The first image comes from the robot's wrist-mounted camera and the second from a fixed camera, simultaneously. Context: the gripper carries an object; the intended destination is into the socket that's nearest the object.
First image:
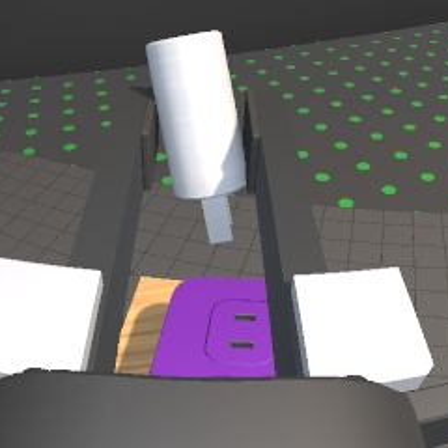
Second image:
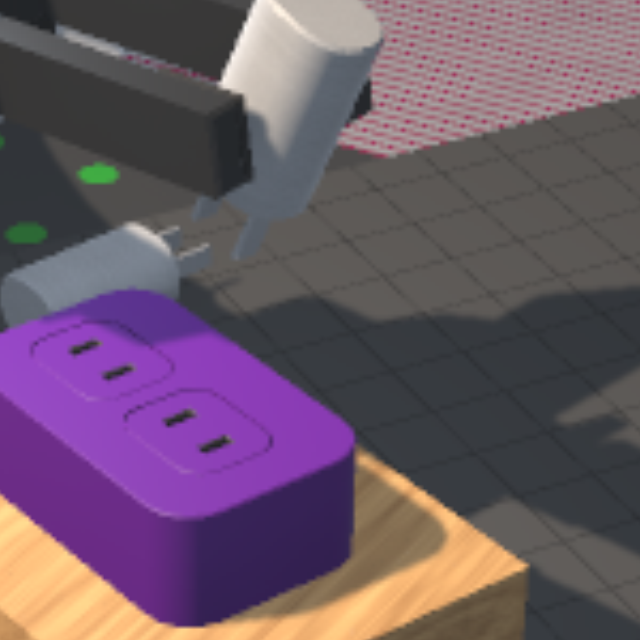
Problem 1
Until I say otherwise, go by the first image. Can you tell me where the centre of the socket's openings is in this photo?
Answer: (243, 330)
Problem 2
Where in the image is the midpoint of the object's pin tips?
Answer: (222, 233)
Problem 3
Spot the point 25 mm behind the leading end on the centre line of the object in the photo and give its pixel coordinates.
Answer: (205, 153)
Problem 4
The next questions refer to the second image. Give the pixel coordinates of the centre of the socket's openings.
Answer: (197, 430)
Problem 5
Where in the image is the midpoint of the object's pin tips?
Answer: (222, 236)
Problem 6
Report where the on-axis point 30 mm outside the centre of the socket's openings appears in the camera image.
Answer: (197, 309)
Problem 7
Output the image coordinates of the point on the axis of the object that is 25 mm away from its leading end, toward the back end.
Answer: (265, 141)
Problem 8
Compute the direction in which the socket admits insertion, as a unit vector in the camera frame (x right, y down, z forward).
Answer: [0.01, 0.80, 0.61]
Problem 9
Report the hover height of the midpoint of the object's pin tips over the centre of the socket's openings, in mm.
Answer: 45
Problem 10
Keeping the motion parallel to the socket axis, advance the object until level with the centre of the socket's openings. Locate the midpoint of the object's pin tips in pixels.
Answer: (221, 421)
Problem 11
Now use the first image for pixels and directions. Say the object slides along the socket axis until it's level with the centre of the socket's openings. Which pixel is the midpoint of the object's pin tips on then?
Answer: (224, 329)
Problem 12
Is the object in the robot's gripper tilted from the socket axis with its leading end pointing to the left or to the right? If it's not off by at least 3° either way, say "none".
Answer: right
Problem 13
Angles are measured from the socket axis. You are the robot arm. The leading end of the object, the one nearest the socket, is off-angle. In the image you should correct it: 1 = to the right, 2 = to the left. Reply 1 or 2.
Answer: 2
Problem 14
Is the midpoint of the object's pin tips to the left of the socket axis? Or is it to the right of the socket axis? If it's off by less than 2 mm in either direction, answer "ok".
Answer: left
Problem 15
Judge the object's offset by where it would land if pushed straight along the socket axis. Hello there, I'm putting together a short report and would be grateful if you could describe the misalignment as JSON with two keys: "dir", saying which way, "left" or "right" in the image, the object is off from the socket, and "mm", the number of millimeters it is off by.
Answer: {"dir": "left", "mm": 6}
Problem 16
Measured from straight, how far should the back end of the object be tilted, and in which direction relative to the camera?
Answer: 19°, toward the camera
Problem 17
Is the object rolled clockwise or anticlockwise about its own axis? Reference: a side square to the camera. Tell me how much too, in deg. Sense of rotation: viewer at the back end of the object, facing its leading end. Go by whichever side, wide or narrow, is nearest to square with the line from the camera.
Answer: 5° clockwise
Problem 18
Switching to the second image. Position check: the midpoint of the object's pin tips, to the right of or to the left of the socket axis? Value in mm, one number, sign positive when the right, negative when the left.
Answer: 5
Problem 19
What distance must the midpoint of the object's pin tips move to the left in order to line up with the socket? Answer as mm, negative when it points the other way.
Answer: 5
